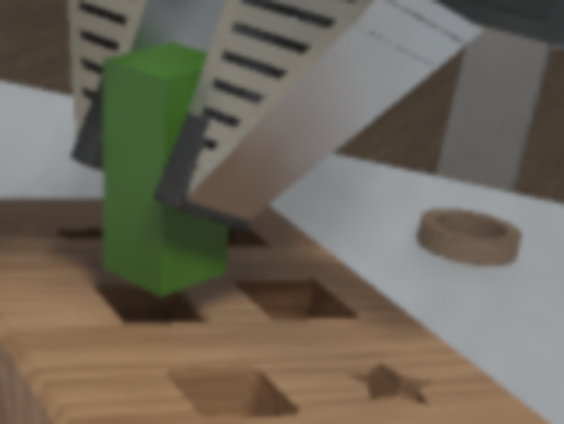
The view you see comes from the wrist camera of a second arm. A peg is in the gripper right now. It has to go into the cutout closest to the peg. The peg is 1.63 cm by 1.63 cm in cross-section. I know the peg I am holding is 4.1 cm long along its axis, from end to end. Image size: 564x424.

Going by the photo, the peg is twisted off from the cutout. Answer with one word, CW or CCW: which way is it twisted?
CCW

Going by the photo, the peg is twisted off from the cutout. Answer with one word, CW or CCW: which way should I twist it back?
CW

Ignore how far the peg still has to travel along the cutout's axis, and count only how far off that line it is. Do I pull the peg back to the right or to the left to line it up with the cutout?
left

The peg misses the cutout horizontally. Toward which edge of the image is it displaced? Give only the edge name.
right

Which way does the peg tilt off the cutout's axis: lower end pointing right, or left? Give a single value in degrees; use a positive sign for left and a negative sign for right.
-7

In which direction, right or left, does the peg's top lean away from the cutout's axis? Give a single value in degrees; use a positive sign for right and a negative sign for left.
-7

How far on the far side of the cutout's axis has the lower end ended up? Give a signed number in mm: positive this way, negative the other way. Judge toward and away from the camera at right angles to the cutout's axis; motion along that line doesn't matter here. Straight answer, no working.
-3.1

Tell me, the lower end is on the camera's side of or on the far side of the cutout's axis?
camera's side

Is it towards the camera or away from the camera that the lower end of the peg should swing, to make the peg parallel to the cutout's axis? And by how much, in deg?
towards, 4 degrees
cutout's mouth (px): (151, 303)
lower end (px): (164, 270)
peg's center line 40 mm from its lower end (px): (169, 62)
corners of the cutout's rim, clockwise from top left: (96, 287), (175, 285), (208, 320), (126, 323)
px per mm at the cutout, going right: 5.2
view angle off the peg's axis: 65 degrees
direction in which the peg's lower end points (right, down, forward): [0.03, 0.90, 0.44]
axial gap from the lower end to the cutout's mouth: 8.4 mm
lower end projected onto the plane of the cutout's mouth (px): (158, 310)
